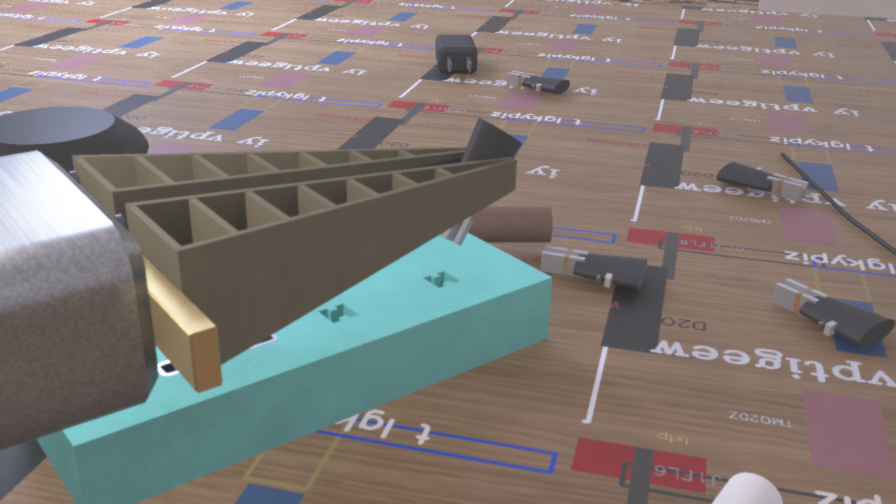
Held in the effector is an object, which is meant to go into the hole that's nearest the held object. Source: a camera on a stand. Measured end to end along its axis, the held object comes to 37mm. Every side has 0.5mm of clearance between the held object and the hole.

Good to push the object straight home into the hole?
No. Tilt the object's top 26 deg left and 22 deg closer to the camera, pivoting on its lower end. Move the object 1.1 mm left and 0.7 mm closer to the camera. Then push it straight in.
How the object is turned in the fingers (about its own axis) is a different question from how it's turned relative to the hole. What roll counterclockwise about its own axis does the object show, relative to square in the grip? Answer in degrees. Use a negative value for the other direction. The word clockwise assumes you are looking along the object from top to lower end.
+3
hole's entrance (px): (441, 279)
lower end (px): (445, 238)
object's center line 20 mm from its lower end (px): (475, 180)
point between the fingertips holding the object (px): (499, 167)
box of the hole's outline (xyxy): [424, 271, 459, 286]
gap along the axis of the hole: 13.7 mm
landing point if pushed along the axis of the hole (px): (445, 278)
